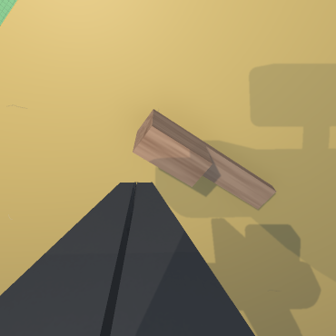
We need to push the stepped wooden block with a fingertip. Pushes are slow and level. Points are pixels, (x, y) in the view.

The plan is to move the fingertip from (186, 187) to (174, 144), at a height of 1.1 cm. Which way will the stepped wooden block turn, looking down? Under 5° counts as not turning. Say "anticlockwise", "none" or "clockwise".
clockwise

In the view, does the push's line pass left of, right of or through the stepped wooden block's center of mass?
Left of it

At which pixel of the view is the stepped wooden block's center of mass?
(190, 155)
